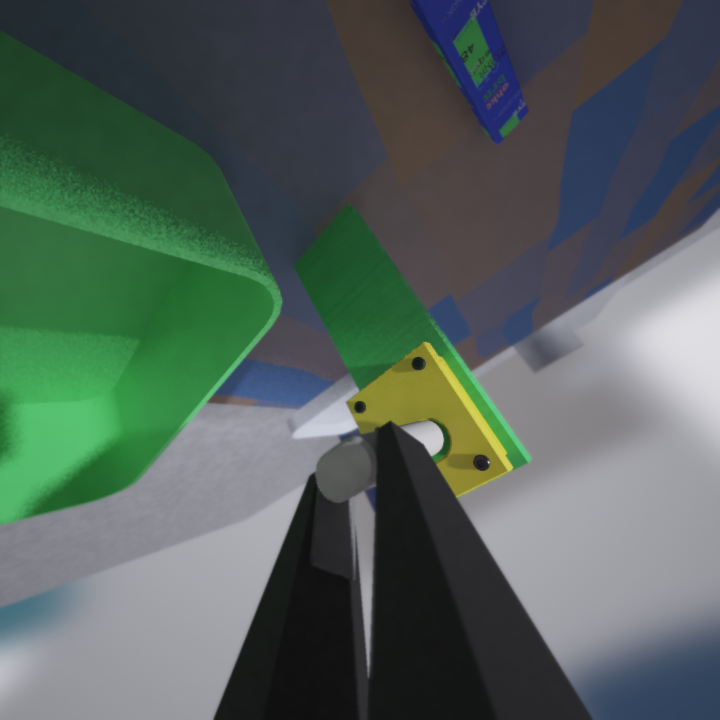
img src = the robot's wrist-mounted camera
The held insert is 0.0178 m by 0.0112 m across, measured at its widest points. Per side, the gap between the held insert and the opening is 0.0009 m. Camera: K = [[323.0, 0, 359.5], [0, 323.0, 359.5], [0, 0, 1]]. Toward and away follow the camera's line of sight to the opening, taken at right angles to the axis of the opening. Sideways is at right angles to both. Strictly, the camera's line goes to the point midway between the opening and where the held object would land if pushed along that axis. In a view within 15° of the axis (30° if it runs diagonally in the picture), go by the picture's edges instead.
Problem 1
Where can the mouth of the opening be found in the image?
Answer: (422, 445)
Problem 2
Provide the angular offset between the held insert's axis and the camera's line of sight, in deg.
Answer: 25
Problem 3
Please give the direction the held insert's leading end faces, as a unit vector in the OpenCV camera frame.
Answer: [0.55, 0.07, 0.83]
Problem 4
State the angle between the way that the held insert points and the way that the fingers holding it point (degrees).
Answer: 51
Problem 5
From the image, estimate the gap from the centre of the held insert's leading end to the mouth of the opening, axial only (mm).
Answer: 3.1
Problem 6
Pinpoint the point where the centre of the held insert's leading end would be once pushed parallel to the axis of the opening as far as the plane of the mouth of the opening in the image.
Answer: (423, 441)
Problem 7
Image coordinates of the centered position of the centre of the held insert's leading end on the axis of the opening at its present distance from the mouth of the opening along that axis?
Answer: (418, 446)
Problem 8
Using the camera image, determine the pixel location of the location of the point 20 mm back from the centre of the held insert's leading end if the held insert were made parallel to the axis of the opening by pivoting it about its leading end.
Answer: (390, 452)
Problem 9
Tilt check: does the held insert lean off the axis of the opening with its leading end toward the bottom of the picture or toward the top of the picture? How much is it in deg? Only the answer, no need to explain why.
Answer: 1 degree up
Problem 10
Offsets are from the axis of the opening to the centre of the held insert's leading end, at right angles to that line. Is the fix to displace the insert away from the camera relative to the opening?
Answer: Yes
